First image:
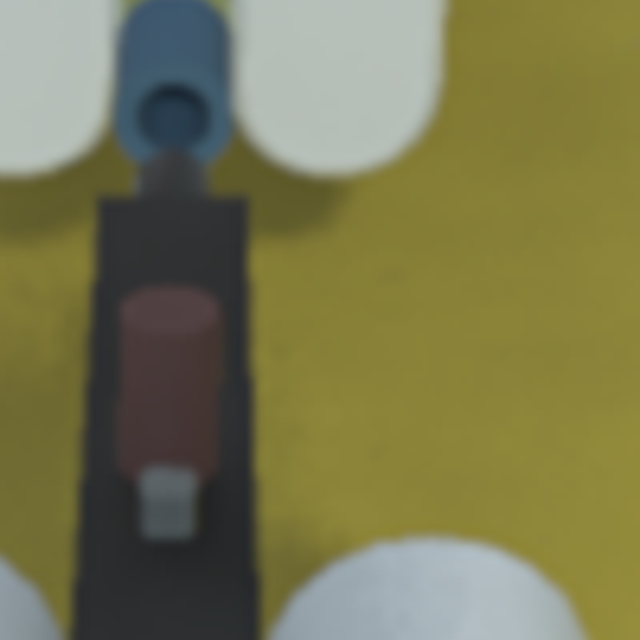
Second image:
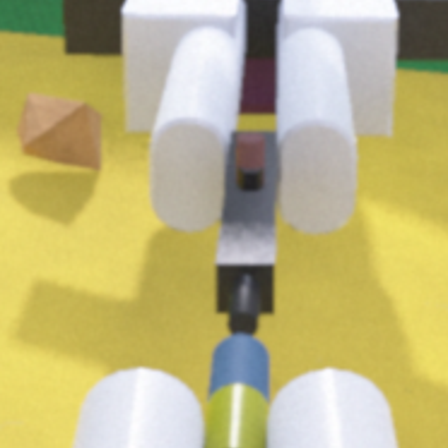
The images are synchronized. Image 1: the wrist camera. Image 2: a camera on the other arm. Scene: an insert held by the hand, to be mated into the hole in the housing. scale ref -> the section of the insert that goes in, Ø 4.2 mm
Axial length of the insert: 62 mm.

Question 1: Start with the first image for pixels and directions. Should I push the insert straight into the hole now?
Yes. It's lined up and straight, so guide it straight in.
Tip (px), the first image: [172, 180]
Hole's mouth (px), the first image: [173, 117]
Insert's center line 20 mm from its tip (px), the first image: [170, 351]
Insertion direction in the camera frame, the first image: [0.00, -0.33, 0.95]
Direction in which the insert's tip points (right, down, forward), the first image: [0.00, -0.33, 0.95]
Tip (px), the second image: [242, 325]
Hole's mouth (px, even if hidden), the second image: [240, 359]
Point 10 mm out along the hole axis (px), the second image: [243, 320]
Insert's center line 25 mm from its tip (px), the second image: [248, 242]
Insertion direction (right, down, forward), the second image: [-0.03, 0.34, -0.94]
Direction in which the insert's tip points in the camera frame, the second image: [-0.03, 0.34, -0.94]
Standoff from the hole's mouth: 8.5 mm
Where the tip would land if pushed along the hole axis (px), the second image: [240, 359]
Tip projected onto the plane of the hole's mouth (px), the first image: [173, 117]
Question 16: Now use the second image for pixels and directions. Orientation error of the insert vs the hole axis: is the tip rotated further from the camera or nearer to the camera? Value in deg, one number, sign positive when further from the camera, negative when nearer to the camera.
0
